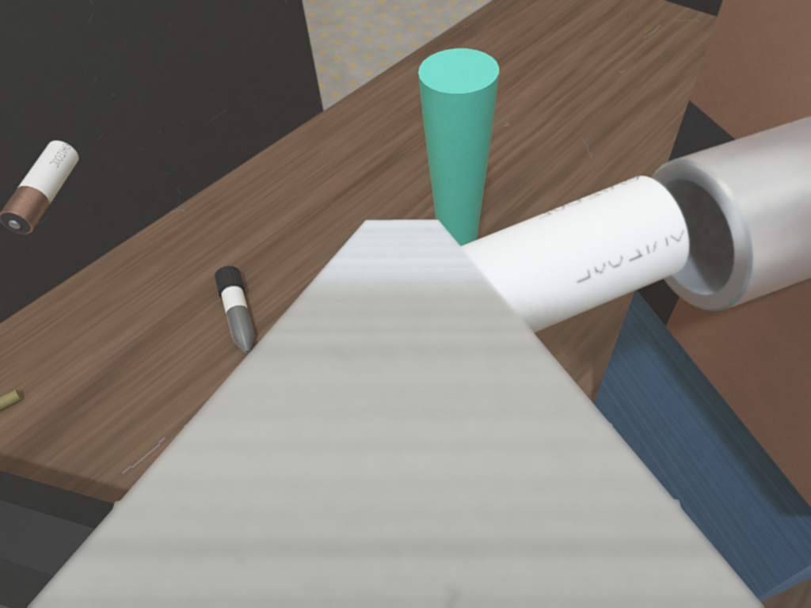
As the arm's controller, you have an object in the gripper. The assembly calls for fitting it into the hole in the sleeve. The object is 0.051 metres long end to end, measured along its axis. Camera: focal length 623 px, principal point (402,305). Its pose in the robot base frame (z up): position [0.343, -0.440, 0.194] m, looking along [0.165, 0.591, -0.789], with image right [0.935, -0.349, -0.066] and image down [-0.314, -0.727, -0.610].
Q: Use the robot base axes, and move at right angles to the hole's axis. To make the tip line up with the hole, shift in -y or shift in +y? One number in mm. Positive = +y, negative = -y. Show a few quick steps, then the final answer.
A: Move down in the image ≈ 3.1 mm, along [0.00, -0.82, -0.58]
Move away from the camera ≈ -2.2 mm, along [0.00, 0.58, -0.82]
y: 3.1 × -0.82 + -2.2 × 0.58 = -3.8 mm
Final answer: -3.8
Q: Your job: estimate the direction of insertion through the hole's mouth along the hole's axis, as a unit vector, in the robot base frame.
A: [1.00, 0.00, 0.00]
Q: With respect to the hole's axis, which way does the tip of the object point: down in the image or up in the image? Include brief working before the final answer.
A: Tip at (656,224)
20 mm back along its center line: (525,278)
If it were straight, that would be at (525,268)
The difference has a component of 8.7 px down in the image
At about 7.49 px/mm, that's 8.7 / 7.49 = 1.2 mm
Its rear end leans asin(1.2 / 20) = 3° that way, so its tip points up in the image
Final answer: up
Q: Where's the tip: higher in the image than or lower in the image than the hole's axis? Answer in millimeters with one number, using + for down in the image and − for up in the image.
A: -3.1
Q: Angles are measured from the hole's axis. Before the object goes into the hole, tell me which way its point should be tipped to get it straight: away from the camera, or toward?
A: Away
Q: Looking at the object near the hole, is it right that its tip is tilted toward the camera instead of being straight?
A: Yes
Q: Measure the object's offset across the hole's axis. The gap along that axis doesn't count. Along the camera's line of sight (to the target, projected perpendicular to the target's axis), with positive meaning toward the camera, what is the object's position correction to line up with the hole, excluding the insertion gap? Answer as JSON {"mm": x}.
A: {"mm": 2.2}
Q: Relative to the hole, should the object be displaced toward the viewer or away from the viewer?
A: Toward the viewer
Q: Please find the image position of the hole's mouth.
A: (689,237)
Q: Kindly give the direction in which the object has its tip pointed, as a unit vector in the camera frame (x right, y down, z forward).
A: [0.92, -0.37, 0.11]
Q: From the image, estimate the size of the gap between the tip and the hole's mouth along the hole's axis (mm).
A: 2.6
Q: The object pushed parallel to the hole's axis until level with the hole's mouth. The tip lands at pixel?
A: (672,219)
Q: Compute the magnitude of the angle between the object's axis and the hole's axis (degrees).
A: 5
